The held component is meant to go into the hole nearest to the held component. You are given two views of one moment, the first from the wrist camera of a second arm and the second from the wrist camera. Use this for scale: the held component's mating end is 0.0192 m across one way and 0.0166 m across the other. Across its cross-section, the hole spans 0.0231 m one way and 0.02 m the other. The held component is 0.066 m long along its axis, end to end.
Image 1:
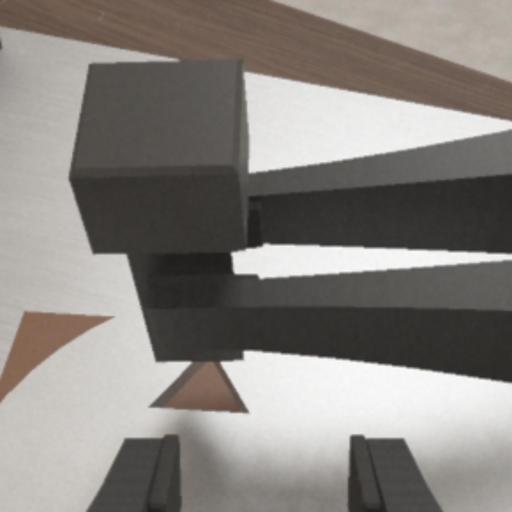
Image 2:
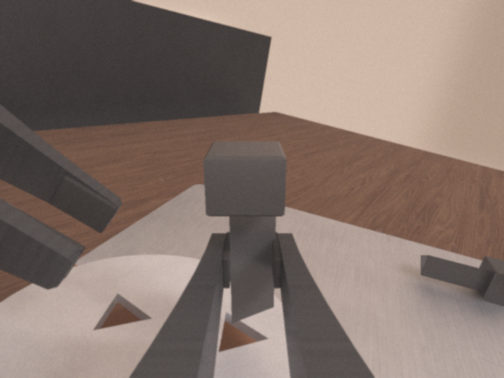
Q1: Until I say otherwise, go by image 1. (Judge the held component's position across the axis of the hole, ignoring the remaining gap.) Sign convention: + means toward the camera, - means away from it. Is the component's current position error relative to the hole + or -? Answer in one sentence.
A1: The error is -.
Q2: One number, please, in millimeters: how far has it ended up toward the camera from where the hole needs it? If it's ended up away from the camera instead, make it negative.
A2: -1.5 mm
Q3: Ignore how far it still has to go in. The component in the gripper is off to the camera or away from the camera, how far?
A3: Away from the camera, 1.5 mm.
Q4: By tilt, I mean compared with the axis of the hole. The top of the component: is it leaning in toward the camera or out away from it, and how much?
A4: In toward the camera, 9 degrees
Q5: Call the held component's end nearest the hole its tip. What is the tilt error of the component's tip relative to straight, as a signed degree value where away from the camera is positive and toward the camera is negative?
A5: +9°
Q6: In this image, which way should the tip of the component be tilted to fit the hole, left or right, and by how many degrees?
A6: Left, 4 degrees
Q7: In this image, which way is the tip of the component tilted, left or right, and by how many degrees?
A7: Right, 4 degrees
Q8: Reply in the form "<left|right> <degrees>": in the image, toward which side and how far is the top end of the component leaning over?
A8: left 4
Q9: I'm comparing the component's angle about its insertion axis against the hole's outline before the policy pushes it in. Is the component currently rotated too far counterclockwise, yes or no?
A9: Yes.
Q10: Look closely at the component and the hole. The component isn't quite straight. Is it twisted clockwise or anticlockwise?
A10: anticlockwise
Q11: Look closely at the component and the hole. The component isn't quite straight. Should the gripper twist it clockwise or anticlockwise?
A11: clockwise
